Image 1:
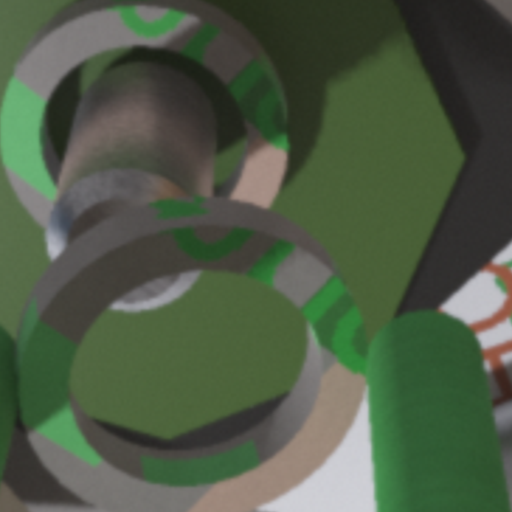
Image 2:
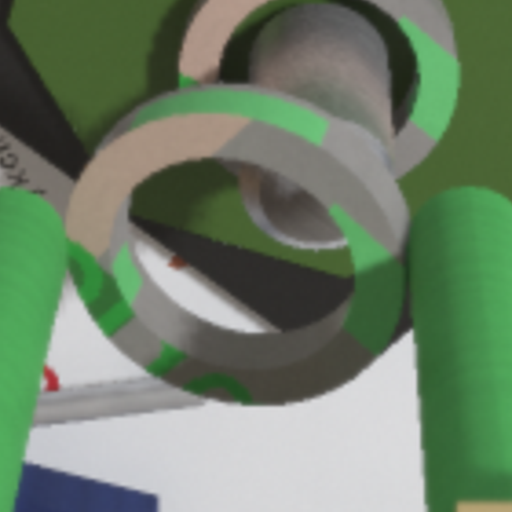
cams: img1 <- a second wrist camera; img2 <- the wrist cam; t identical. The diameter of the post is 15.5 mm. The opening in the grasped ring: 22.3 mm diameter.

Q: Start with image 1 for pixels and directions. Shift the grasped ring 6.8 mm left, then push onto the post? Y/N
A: No. Tilt the grasped ring's rear end 11 deg left, pivoting on its leading end. Then make that move, and push it straight on.
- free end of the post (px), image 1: [125, 251]
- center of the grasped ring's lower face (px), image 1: [187, 348]
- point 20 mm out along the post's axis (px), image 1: [106, 365]
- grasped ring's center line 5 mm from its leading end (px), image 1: [195, 378]
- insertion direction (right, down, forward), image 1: [0.00, -0.53, 0.85]
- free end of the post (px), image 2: [317, 194]
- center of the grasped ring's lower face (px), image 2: [246, 233]
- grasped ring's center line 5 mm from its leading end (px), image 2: [232, 263]
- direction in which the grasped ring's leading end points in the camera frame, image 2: [0.19, -0.53, 0.83]
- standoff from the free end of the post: 12.1 mm
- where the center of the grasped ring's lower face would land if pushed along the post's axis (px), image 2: [251, 165]
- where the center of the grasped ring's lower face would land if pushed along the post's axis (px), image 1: [193, 281]
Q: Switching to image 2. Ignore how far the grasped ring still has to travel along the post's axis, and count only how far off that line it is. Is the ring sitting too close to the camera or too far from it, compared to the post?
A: Too close
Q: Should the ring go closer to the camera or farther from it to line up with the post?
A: Farther
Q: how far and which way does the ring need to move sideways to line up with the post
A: 6.5 mm right
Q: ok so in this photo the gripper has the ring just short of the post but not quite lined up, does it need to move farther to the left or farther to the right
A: farther to the right
